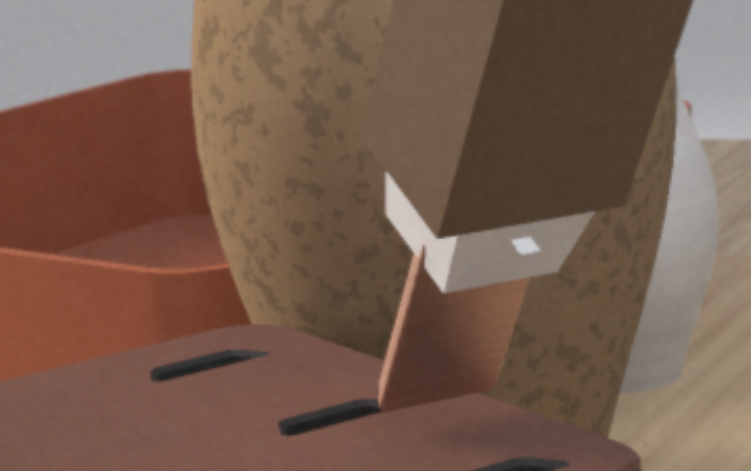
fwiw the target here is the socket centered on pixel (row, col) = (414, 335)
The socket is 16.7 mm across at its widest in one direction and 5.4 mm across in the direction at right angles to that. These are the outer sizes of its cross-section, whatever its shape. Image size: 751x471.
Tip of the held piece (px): (429, 387)
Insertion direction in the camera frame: [0.09, 0.95, 0.29]
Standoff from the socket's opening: 4.2 mm
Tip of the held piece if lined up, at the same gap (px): (332, 382)
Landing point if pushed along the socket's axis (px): (431, 420)
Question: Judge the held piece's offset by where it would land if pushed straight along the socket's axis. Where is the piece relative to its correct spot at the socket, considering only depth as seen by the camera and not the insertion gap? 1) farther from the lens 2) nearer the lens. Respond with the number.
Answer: 2
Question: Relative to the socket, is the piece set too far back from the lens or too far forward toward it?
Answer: Too far forward toward the lens, 5.6 mm.
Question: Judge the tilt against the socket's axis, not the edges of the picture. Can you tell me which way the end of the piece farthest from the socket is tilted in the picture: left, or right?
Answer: Right
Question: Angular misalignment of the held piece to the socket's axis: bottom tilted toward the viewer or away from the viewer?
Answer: Away
